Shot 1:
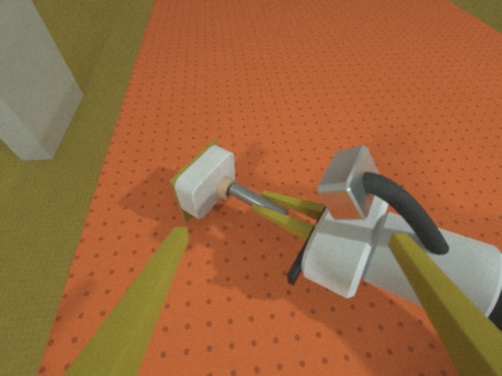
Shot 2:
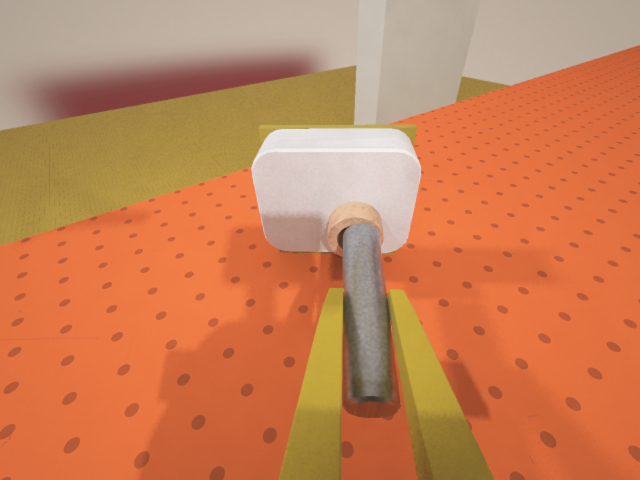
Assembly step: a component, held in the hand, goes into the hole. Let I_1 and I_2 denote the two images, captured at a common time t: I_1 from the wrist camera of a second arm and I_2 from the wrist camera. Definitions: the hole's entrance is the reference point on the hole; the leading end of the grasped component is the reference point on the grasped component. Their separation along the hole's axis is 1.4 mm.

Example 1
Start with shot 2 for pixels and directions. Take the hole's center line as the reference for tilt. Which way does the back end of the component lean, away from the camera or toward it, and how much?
Away from the camera, 3 degrees.
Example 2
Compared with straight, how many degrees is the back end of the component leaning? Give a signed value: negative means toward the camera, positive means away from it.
+3°
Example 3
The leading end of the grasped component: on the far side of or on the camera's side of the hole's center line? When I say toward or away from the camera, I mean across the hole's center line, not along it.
Camera's side
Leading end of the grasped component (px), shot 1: (232, 187)
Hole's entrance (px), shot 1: (230, 190)
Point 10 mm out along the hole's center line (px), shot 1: (237, 194)
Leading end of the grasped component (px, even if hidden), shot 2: (360, 235)
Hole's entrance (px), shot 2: (355, 239)
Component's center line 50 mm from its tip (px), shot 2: (367, 343)
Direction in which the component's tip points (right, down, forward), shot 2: [0.05, -0.70, 0.72]
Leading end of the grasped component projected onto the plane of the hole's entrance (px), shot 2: (360, 233)
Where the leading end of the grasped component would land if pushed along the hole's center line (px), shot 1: (231, 186)
